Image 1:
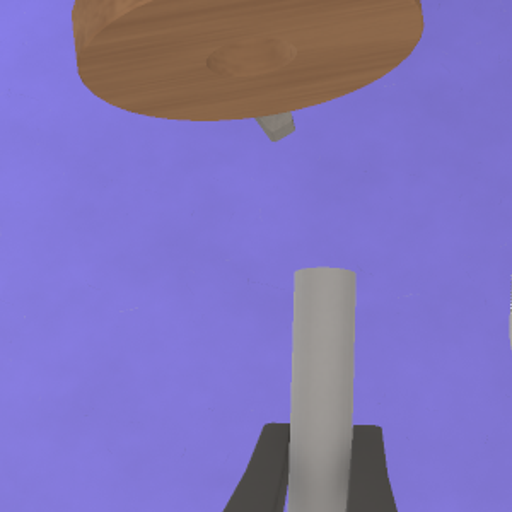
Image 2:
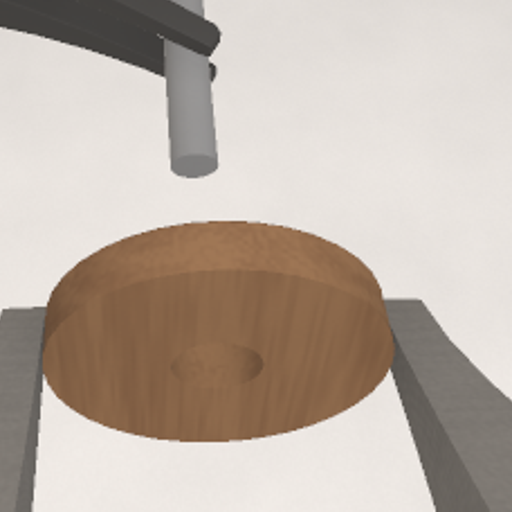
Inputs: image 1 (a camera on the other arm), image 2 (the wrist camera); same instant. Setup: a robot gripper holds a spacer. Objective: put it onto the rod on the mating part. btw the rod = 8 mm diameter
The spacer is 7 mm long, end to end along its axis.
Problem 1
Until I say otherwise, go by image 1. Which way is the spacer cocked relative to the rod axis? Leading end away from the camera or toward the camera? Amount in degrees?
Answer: 0°
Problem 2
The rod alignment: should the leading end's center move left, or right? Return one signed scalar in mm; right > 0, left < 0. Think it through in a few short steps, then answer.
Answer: Leading end at (251, 58), rod at (325, 273)
Gap along the axis ≈ 28.9 mm
Pushed straight on, it lands at (244, 273)
Its miss has a component of 80.4 px left
Scale that way ≈ 7.7 px/mm
Offset = 80.4 / 7.7 = 10.4 mm
So: +10.4
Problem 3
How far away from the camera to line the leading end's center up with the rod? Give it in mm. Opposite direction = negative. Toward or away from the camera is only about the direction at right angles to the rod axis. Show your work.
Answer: Image 1: leading end at (251, 58), rod at (325, 273)
Image 2: leading end at (213, 318), rod at (194, 166)
Let g be the gap along the axis, d the offset away from image 1's camera, and s the offset to the right in image 1
s ≈ -10.4 mm
In image 1 it looks 28.1 mm out along the axis: 0.98 g - 0.2 d - 0.01 s = 28.1
In image 2 it looks 1.0 mm across the axis (right is positive): 1.0 d + 0.02 s = 1.0
Solving: g = 28.8 mm, d = 1.2 mm
So: -1.2
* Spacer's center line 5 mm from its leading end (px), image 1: (246, 21)
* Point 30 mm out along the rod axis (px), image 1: (331, 48)
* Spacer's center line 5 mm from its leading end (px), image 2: (216, 353)
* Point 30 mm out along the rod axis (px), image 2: (208, 353)
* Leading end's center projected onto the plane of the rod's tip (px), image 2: (198, 133)
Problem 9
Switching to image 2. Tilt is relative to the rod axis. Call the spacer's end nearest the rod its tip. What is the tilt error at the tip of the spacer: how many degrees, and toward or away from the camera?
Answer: 9° away from the camera
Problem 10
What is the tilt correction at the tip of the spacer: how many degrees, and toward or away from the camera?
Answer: 9° toward the camera
